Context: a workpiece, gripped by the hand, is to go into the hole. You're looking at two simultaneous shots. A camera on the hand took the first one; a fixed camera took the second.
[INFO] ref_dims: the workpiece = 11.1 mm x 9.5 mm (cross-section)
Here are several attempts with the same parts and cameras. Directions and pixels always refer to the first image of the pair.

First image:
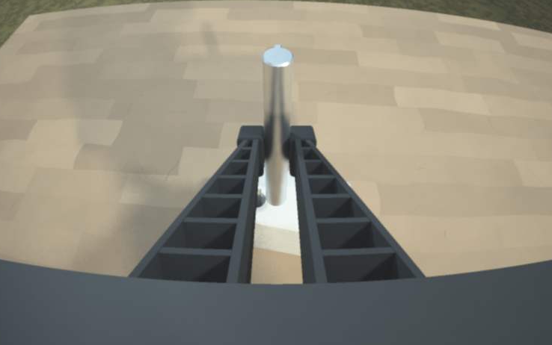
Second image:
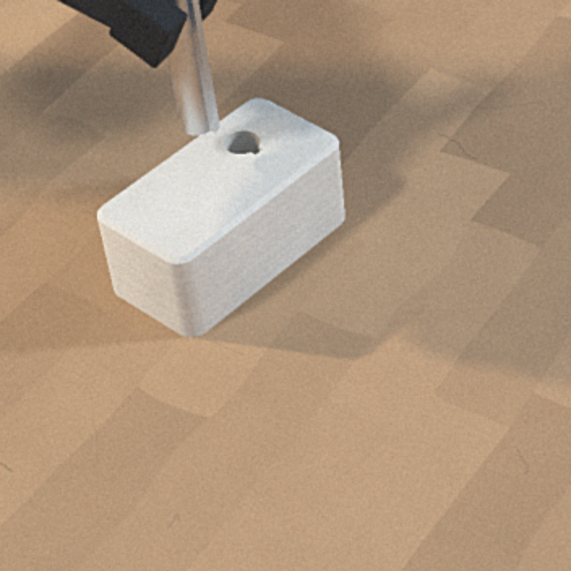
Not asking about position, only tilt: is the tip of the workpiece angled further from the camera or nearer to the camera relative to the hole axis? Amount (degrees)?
further, 1°
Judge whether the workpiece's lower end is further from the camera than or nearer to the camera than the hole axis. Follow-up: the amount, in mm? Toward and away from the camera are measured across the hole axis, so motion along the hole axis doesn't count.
nearer, 6.8 mm
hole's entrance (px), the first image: [255, 199]
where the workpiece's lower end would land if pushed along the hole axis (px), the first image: [276, 210]

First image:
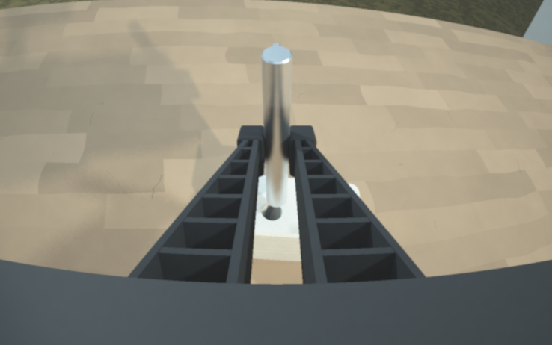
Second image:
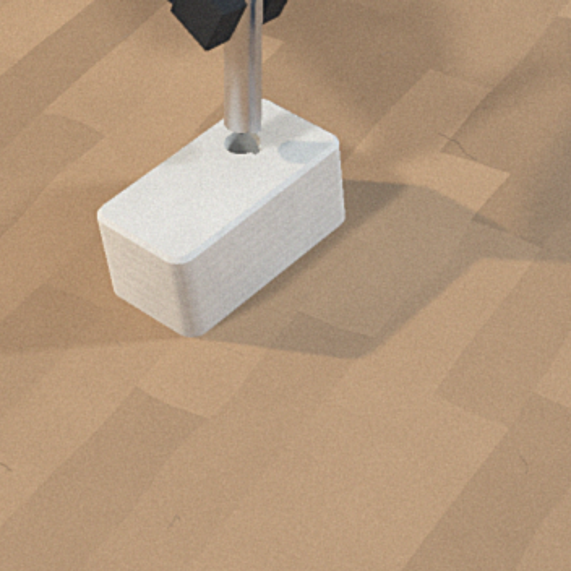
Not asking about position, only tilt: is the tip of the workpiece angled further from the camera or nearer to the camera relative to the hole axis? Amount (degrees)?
further, 2°
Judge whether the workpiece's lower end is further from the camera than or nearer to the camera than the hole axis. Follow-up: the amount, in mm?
further, 2.3 mm
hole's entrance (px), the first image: [271, 211]
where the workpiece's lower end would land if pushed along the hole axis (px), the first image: [274, 207]

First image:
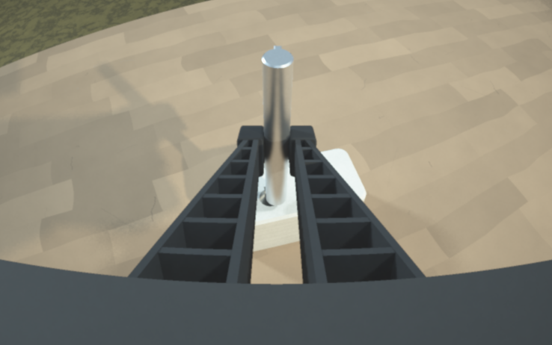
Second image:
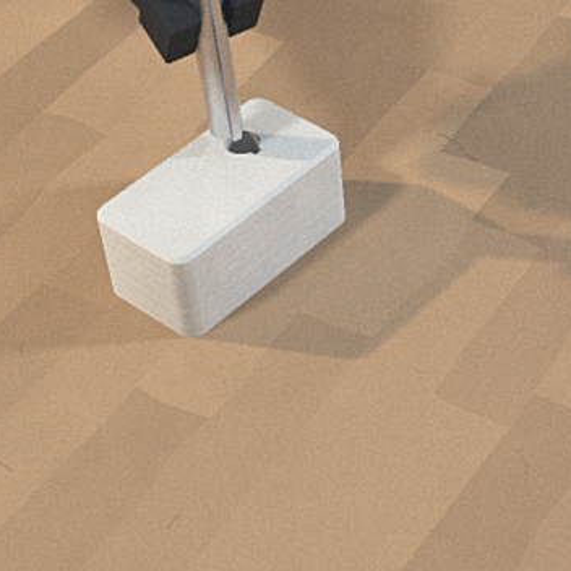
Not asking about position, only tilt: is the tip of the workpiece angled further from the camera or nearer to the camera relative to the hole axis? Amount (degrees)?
further, 2°
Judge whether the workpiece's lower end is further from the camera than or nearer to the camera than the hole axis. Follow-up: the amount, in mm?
nearer, 2.7 mm
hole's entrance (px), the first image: [270, 197]
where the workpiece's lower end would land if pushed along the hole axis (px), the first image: [276, 201]
